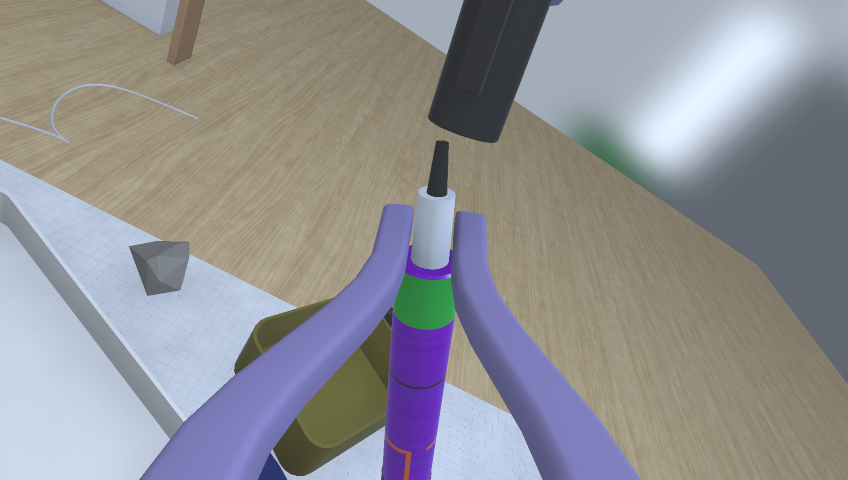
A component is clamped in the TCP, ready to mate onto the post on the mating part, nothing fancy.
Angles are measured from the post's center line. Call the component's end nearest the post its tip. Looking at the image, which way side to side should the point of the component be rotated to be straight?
Right

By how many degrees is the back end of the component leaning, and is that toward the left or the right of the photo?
12.0°, toward the right.

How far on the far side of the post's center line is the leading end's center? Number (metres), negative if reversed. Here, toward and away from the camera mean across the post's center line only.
-0.0025

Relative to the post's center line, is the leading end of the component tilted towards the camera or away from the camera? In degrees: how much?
6.0 degrees towards

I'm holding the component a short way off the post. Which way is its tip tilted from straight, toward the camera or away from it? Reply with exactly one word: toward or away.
toward
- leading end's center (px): (462, 129)
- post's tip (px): (442, 142)
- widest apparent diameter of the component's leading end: 74 px
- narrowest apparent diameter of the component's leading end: 12 px
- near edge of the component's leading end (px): (463, 136)
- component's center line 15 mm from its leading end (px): (491, 47)
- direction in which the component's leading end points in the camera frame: [-0.30, 0.87, 0.40]
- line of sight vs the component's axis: 81.1 degrees
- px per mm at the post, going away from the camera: 1.5
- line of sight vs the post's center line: 72.8 degrees
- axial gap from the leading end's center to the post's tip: 0.0036 m
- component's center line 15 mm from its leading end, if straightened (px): (473, 43)
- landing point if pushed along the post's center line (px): (460, 148)
